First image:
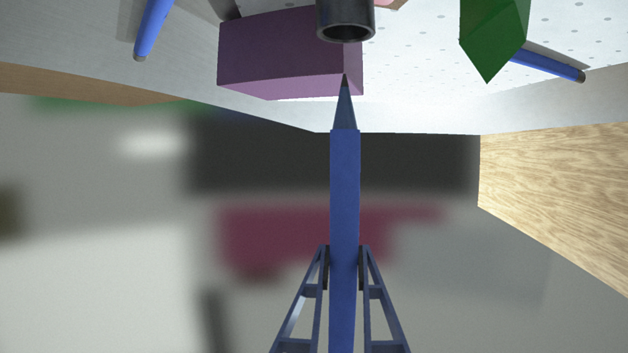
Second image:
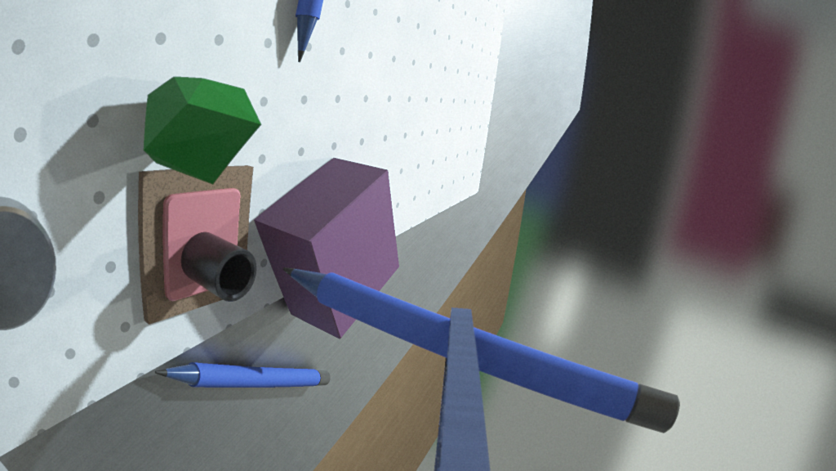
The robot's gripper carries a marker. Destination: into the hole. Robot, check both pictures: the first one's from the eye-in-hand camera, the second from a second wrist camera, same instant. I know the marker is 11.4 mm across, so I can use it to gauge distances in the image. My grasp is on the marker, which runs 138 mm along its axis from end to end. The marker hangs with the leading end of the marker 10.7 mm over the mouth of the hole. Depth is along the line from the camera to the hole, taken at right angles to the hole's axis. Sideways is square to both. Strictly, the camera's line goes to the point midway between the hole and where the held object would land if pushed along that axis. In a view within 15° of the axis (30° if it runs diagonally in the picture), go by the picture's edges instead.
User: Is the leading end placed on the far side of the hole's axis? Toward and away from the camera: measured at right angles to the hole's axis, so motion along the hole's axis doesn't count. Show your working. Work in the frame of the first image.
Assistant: The first image: leading end at (344, 73), hole at (345, 34)
The second image: leading end at (284, 268), hole at (237, 276)
Let g be the gap along the axis, d the offset away from the first image's camera, and s the offset to the right in the first image
s ≈ -0.7 mm
In the first image it looks 15.2 mm out along the axis: 0.93 g + 0.36 d = 15.2
In the second image it looks -10.7 mm across the axis (down is positive): -0.77 d - 0.63 s = -10.7
Solving: g = 10.7 mm, d = 14.5 mm
Answer: yes
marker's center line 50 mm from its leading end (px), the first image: (344, 205)
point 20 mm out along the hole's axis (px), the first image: (346, 90)
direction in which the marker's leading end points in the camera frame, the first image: [0.00, -0.99, -0.10]
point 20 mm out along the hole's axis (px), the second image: (273, 295)
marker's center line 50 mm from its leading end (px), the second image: (398, 318)
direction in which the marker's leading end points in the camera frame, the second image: [-0.88, -0.27, 0.39]
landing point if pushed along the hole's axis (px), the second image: (265, 259)
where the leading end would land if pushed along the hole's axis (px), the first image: (344, 47)
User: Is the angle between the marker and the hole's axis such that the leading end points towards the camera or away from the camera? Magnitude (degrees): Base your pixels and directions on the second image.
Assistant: 0 degrees
